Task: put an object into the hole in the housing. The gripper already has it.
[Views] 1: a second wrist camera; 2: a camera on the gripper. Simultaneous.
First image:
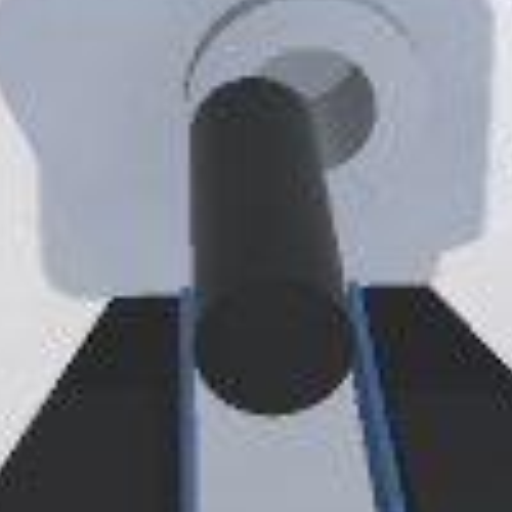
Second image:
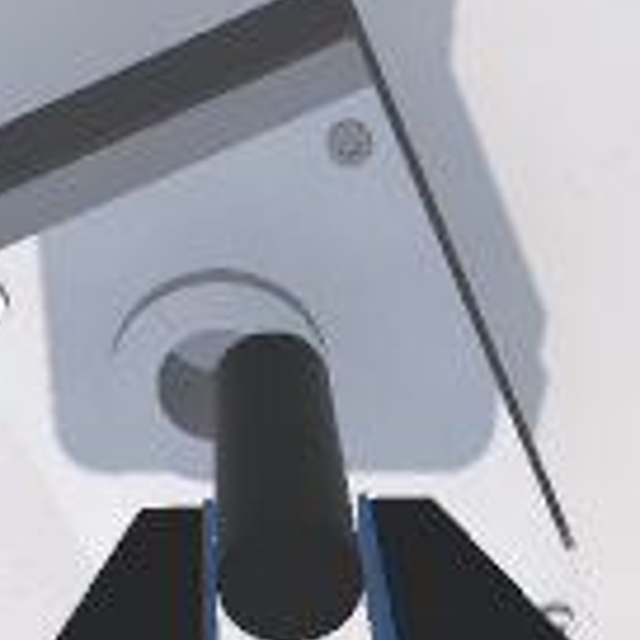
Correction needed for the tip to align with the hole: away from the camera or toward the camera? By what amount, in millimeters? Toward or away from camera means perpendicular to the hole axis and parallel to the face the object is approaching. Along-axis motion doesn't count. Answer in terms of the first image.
Toward, 0.7 mm
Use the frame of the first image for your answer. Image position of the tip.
(252, 136)
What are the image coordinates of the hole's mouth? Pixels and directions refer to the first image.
(307, 111)
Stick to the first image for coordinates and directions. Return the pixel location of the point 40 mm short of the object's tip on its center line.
(269, 306)
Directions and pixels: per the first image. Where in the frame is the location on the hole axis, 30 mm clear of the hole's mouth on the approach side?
(327, 228)
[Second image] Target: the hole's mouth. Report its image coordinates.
(219, 386)
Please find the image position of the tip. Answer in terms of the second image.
(270, 384)
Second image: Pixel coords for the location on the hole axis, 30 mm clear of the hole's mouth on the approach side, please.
(222, 498)
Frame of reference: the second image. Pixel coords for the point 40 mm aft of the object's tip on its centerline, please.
(286, 544)
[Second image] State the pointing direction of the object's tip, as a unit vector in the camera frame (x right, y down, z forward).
[-0.02, -0.45, 0.89]
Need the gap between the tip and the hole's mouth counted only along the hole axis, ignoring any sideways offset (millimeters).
3.2 mm
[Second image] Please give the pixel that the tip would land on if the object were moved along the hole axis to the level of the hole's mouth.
(269, 374)
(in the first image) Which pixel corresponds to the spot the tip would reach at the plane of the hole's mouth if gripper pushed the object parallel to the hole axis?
(251, 125)
